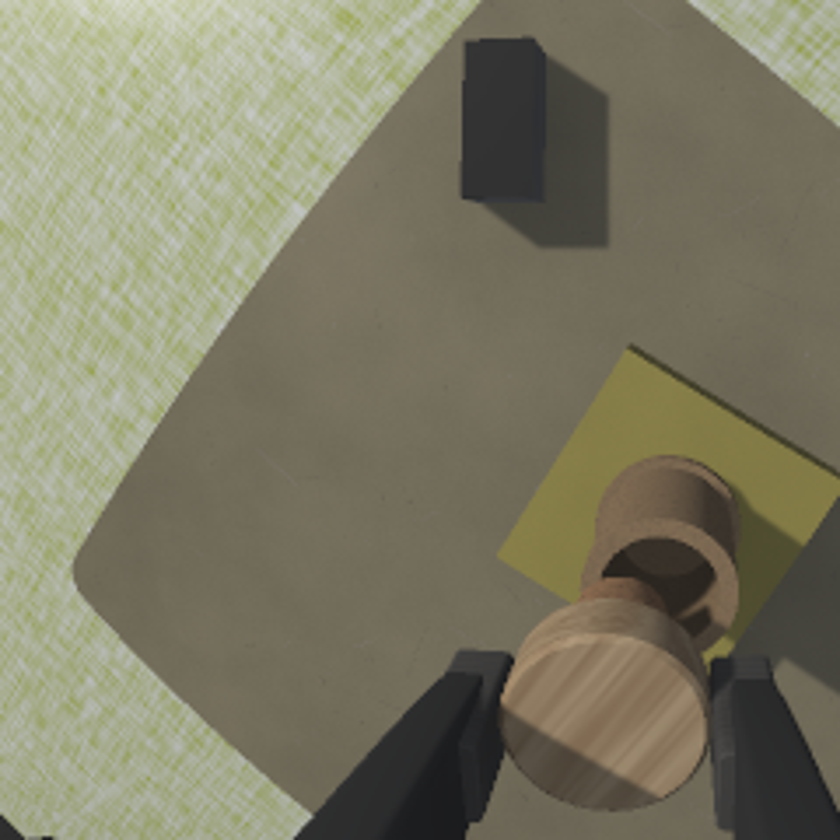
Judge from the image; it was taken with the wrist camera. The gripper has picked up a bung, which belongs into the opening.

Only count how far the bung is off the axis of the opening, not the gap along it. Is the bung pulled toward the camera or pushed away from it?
pushed
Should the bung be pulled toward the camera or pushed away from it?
pulled
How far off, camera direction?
5.8 mm too far from the camera.
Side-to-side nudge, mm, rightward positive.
6.2 mm
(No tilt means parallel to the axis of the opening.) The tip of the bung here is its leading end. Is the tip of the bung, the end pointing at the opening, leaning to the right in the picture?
No
